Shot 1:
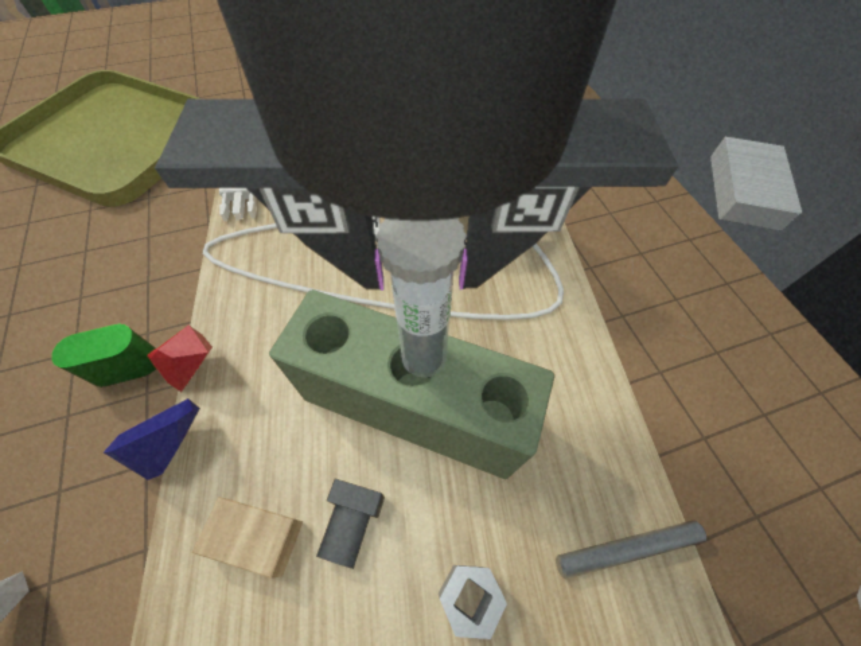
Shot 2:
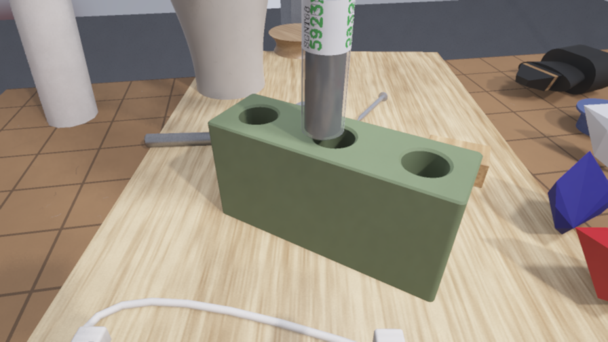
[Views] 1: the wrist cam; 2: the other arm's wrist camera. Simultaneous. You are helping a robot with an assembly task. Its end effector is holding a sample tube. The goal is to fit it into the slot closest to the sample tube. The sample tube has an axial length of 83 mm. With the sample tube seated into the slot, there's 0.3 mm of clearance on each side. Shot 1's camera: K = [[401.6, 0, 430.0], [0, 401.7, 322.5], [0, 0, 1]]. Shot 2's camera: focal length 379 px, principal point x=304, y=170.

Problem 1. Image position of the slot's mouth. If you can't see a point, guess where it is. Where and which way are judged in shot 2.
x=333, y=135

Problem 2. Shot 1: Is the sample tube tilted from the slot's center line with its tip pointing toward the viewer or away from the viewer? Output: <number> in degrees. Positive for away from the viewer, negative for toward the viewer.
0

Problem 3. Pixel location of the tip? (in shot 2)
x=322, y=130

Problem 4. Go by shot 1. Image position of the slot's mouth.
x=412, y=363

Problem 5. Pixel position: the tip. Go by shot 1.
x=424, y=357

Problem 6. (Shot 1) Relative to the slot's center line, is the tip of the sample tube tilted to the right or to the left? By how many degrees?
Right, 1 degree

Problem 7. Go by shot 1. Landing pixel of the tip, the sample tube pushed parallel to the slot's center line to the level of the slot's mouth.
x=424, y=360

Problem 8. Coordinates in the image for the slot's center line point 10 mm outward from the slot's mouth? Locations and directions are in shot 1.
x=412, y=354

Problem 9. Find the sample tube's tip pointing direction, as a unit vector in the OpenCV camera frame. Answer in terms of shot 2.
[-0.01, 0.80, 0.60]

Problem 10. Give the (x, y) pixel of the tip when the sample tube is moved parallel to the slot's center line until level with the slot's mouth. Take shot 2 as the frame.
x=322, y=136

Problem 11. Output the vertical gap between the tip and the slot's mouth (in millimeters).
3.6 mm

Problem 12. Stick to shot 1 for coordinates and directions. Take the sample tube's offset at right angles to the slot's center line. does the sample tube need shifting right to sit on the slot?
no

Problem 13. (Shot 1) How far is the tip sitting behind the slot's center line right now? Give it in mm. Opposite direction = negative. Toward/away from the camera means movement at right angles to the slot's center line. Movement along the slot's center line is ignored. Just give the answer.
1.4

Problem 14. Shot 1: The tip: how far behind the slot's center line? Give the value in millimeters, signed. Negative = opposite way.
1.4

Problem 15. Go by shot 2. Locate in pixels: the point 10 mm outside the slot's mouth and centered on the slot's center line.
x=334, y=117

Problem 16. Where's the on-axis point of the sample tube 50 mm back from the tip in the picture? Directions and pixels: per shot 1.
x=422, y=298

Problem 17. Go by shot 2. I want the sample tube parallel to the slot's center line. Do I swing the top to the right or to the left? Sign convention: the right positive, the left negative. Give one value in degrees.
-1

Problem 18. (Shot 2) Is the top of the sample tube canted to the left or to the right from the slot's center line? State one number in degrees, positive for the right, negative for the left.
1

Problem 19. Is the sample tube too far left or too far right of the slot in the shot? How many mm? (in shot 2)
Left, 5.8 mm

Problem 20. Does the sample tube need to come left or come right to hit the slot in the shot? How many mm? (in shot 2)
Right, 5.8 mm
